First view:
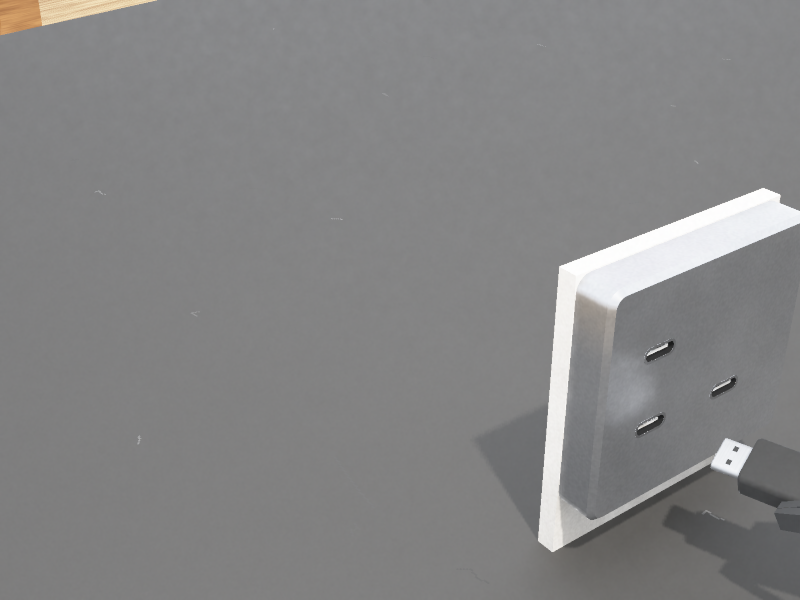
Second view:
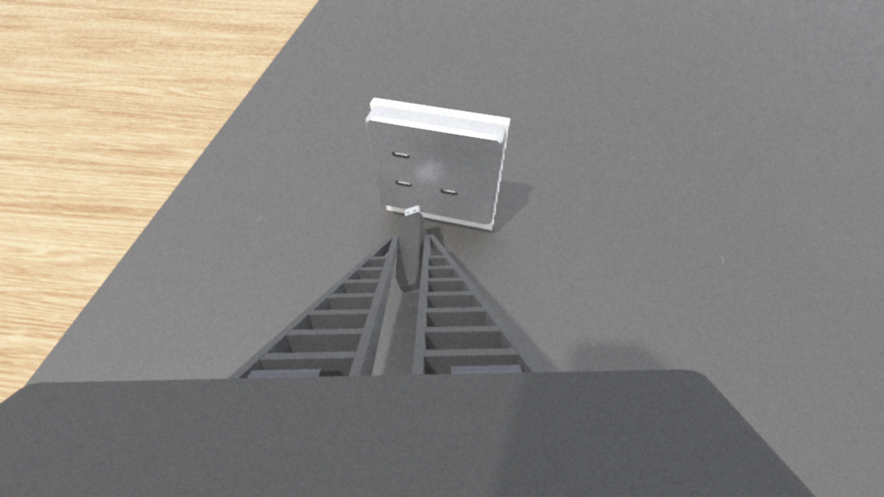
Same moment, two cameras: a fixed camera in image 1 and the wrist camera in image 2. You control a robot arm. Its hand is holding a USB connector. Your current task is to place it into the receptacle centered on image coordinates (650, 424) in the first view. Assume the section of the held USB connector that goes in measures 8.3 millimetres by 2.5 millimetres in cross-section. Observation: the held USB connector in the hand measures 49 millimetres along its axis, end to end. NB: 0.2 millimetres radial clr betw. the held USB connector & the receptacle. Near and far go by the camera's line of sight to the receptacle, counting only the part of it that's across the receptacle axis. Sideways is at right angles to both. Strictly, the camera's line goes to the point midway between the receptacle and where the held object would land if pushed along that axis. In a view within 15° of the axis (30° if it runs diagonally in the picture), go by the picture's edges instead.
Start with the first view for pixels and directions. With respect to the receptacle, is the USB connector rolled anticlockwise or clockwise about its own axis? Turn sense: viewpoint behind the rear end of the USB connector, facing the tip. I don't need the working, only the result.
Anticlockwise

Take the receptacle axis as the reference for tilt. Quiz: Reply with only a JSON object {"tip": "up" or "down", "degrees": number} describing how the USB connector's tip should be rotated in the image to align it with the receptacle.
{"tip": "up", "degrees": 11}

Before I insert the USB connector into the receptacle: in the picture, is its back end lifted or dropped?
Lifted

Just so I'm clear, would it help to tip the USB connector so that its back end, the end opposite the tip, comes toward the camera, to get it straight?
Yes

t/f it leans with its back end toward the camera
false

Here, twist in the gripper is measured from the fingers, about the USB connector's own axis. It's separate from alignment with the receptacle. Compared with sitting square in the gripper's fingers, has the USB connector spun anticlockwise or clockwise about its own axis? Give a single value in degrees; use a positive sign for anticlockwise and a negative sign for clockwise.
23

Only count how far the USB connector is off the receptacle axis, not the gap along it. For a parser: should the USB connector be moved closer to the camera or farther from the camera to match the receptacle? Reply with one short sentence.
It should be moved closer to the camera.

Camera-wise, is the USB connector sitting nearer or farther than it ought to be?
farther

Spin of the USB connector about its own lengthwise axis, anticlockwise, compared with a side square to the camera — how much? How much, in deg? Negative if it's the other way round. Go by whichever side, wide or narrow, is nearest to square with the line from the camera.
-30
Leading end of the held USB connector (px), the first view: [718, 453]
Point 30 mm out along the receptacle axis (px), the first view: [761, 494]
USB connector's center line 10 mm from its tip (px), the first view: [762, 470]
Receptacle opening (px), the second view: [403, 183]
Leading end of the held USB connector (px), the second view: [412, 208]
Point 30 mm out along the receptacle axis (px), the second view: [384, 224]
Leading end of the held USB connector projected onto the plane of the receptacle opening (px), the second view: [419, 192]
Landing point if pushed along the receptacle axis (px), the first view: [674, 426]
